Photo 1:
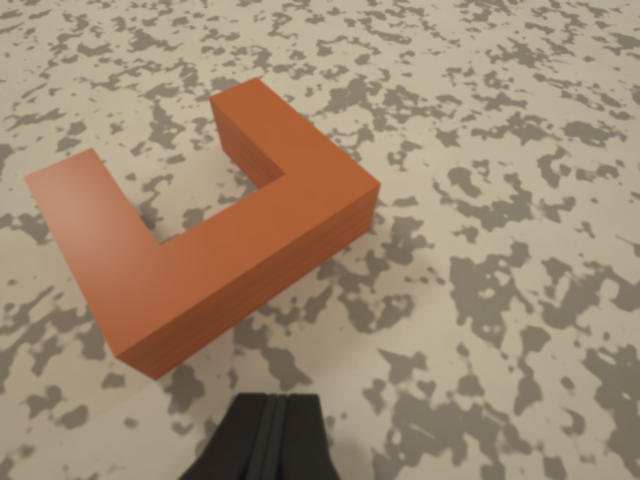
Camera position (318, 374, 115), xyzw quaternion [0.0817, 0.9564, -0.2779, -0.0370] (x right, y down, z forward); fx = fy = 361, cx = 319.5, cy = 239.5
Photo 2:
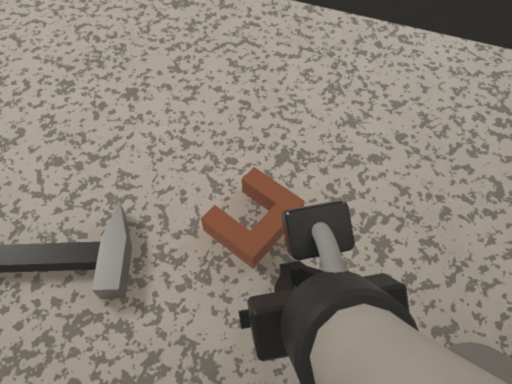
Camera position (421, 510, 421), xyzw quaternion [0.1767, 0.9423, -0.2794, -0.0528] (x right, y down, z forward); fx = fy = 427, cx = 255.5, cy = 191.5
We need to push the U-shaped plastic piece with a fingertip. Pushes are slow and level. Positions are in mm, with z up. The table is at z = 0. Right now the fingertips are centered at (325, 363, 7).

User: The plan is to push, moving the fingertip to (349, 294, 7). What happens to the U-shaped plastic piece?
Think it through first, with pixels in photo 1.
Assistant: The push goes from (277, 424) to (188, 226).
In photo 1, it goes mostly up.
The center of mass is at (222, 217). Projected to the push's height, it's at (225, 227).
The push's line passes left of the center of mass.
Pushing up, left of the center of mass, turns it clockwise.
Answer: It slides, and turns clockwise by about 35° (seen from above).

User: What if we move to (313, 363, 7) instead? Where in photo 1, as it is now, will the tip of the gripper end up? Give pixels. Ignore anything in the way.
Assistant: (321, 416)

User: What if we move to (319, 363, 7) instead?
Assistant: (298, 420)
